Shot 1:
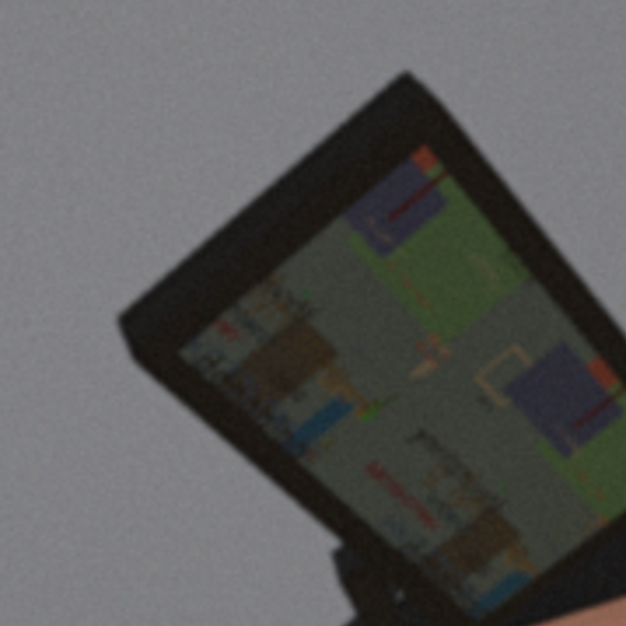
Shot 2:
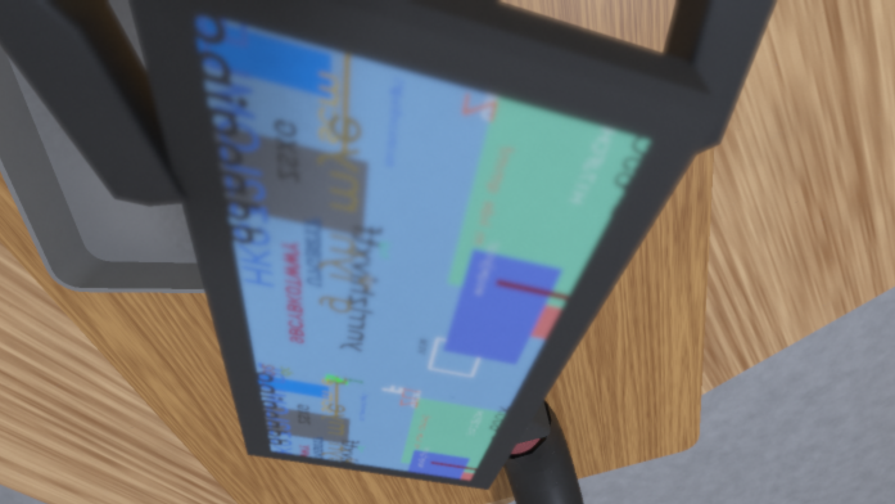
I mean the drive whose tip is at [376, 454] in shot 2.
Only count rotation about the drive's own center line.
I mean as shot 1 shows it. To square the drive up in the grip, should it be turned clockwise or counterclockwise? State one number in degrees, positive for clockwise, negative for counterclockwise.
10.5

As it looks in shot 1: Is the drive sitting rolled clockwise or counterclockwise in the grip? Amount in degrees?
10.5° counterclockwise
